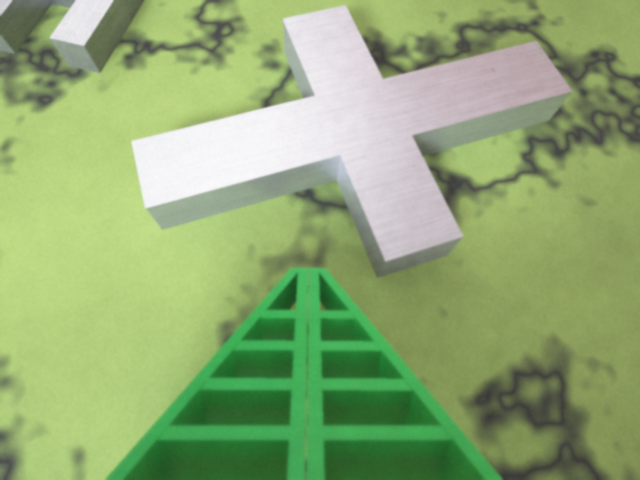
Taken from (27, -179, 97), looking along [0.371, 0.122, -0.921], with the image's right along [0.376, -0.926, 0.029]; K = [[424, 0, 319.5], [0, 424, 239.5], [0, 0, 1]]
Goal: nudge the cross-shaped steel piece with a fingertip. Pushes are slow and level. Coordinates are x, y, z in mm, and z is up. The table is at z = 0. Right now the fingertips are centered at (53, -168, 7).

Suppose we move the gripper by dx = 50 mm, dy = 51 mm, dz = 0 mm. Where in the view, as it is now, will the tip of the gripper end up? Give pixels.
(207, 53)

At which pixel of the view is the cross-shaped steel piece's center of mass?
(359, 130)

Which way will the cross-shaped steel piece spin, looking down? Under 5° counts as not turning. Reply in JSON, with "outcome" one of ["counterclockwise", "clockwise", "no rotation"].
{"outcome": "clockwise"}
